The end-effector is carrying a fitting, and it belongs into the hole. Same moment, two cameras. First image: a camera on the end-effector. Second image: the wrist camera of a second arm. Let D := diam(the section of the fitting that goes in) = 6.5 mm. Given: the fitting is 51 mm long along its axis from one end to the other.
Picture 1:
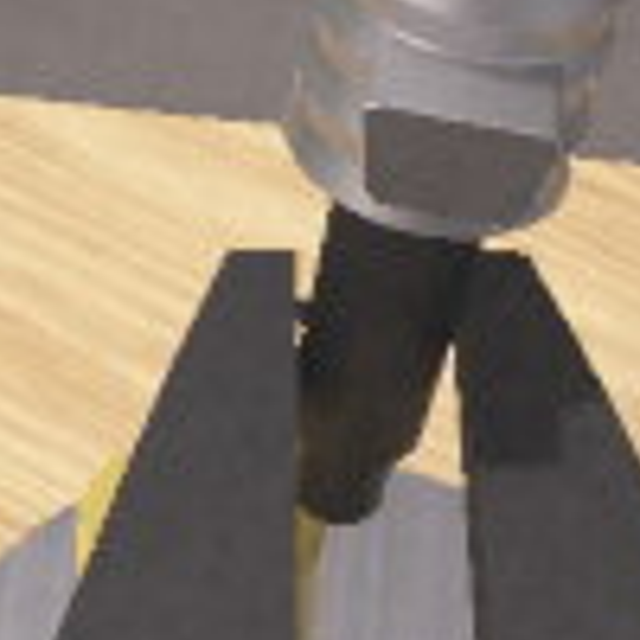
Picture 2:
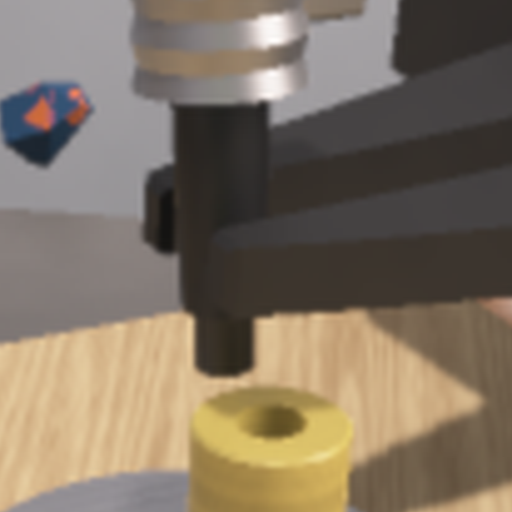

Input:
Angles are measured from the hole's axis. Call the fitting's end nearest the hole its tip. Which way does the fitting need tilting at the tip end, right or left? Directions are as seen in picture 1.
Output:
Right
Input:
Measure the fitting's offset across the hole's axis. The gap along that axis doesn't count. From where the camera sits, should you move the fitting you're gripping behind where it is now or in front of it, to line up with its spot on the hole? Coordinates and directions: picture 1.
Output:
In front
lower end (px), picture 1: (335, 491)
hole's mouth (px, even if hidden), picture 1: (203, 515)
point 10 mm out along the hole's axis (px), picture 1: (210, 406)
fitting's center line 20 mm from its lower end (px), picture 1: (395, 265)
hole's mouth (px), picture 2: (271, 421)
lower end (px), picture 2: (224, 367)
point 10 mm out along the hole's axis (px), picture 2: (276, 332)
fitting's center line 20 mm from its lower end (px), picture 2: (221, 179)
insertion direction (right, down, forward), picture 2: [0.01, 0.83, 0.55]
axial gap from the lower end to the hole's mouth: 2.4 mm
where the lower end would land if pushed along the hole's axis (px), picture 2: (224, 387)
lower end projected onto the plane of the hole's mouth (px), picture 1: (332, 516)
